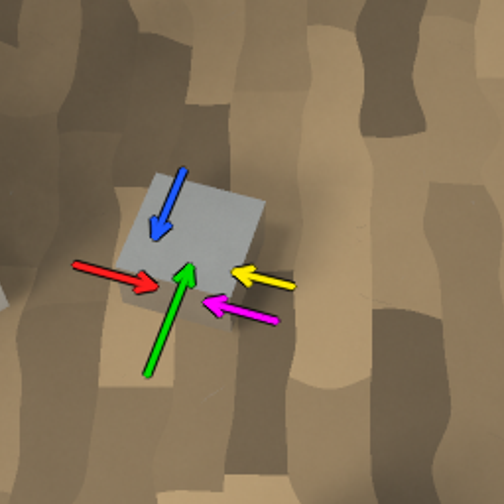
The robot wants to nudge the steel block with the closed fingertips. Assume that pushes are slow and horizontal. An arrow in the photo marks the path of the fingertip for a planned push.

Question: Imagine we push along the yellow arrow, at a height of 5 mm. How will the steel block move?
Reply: It slides along with almost no turn.
